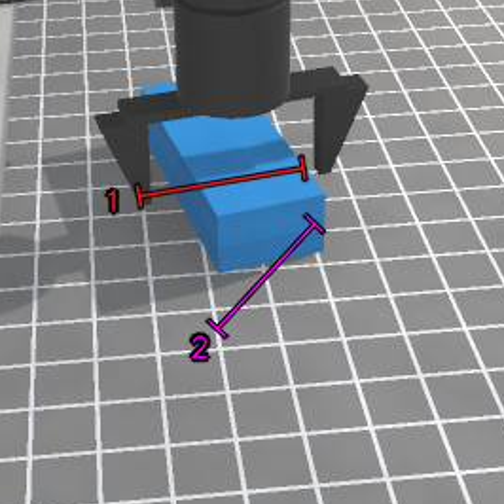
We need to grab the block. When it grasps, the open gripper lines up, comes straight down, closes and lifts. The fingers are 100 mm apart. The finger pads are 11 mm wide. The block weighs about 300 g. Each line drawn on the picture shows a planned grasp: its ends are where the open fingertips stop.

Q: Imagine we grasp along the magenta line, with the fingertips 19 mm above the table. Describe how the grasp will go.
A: A finger hits the block on the way in.
